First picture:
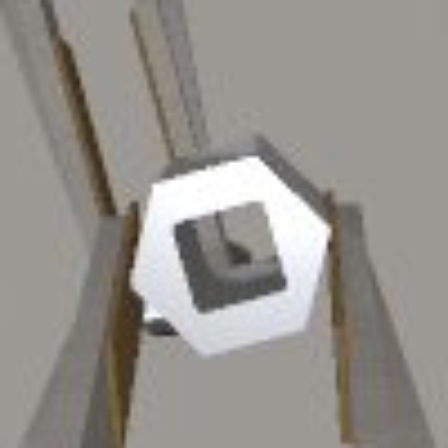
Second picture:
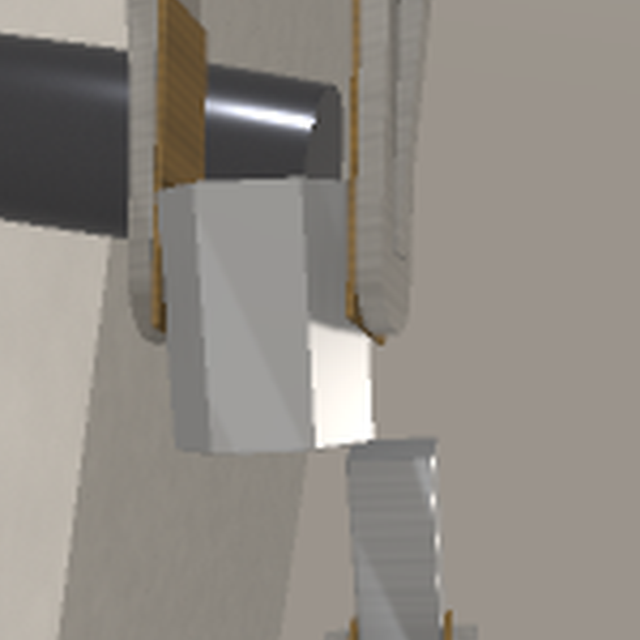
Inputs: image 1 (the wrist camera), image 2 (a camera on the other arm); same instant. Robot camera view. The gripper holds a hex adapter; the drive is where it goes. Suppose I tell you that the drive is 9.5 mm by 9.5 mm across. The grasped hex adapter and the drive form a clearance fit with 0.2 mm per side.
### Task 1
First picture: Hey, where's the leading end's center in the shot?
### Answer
(238, 223)

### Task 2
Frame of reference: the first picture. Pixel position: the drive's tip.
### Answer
(144, 280)

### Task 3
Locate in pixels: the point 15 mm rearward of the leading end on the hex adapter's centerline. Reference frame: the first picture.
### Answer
(233, 240)

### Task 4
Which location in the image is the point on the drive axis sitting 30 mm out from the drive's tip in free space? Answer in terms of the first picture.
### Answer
(107, 276)

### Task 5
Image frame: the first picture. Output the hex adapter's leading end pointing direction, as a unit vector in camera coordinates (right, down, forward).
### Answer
[0.01, -0.17, 0.99]

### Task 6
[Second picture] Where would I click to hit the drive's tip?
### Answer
(392, 449)

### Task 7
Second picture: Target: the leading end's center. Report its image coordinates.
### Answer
(273, 446)

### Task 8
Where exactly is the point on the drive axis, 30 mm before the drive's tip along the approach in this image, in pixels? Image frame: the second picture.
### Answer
(375, 167)

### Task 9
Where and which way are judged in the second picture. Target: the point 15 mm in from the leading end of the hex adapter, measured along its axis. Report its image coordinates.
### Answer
(265, 305)

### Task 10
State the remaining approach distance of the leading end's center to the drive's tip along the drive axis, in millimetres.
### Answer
1.8 mm

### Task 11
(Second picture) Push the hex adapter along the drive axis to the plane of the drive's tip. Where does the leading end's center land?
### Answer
(275, 462)

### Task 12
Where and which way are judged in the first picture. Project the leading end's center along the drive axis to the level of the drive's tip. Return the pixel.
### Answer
(239, 223)

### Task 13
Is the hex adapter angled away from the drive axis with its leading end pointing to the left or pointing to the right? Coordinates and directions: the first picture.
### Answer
Left

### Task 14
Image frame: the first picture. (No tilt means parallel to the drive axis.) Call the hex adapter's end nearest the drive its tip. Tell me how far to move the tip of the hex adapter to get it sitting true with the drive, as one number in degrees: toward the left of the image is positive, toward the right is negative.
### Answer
-2°

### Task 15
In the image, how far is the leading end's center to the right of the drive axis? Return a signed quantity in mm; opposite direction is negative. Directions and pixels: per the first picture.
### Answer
11.3

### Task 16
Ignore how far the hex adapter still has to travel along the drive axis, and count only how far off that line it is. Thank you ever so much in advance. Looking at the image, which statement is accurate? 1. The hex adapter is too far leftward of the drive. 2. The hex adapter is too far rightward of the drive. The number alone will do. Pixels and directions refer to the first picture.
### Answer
2

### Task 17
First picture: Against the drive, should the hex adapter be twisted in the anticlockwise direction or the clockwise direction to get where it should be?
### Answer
clockwise

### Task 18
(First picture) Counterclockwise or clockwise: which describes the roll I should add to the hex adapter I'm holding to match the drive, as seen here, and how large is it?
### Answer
Clockwise, 3°.

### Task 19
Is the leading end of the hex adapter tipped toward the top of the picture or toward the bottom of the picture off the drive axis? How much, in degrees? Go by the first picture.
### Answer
Up, 10°

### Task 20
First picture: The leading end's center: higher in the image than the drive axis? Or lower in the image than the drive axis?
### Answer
Higher

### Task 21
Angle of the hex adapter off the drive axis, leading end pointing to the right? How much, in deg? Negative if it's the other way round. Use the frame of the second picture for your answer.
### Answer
-1
